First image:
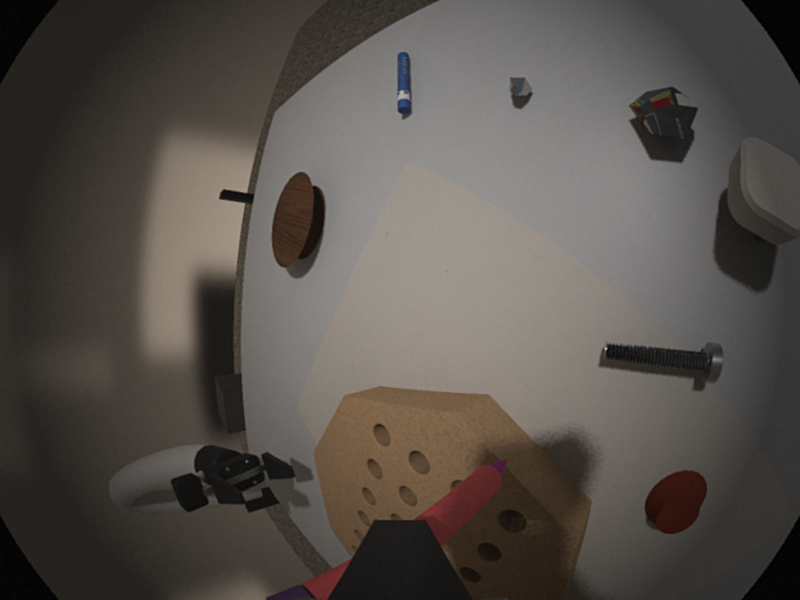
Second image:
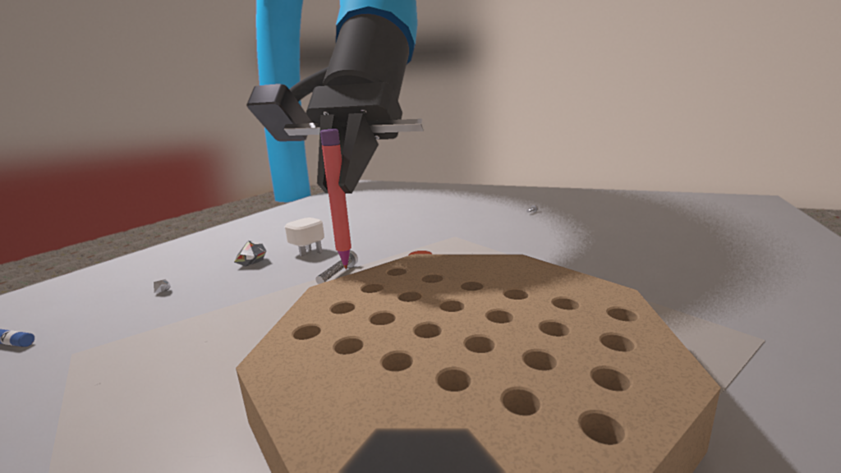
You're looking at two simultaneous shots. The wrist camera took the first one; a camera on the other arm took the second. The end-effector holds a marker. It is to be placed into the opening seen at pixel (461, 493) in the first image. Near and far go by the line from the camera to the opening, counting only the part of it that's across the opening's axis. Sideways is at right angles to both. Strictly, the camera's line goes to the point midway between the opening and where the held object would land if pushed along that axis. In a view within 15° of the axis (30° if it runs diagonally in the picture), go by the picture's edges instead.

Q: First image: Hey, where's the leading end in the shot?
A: (506, 459)
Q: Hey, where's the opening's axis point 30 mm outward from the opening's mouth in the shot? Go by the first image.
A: (429, 520)
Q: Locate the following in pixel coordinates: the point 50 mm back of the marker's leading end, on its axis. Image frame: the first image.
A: (447, 516)
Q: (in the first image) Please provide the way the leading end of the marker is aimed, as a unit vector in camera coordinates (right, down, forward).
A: [0.69, 0.00, 0.72]
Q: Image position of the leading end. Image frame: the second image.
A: (346, 269)
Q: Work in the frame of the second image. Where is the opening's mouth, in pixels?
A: (372, 287)
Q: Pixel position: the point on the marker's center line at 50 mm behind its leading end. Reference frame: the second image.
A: (339, 213)
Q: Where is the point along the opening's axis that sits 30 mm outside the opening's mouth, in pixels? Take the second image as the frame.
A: (368, 251)
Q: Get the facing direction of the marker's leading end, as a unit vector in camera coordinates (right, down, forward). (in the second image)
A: [0.05, 0.95, 0.31]
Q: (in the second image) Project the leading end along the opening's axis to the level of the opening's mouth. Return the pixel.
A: (346, 272)
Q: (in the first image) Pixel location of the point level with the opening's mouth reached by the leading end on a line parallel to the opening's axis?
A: (508, 456)
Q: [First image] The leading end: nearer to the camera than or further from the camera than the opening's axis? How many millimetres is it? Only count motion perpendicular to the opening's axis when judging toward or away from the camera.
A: Nearer, 41.7 mm
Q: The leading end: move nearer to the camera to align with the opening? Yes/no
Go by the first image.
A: No
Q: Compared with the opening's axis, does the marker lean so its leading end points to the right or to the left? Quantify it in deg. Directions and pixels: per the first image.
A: 0°
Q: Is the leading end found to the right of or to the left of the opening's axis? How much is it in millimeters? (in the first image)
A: Right, 4.1 mm
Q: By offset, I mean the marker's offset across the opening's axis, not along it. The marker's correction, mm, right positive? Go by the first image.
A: -4.1 mm
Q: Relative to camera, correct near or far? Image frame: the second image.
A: Near
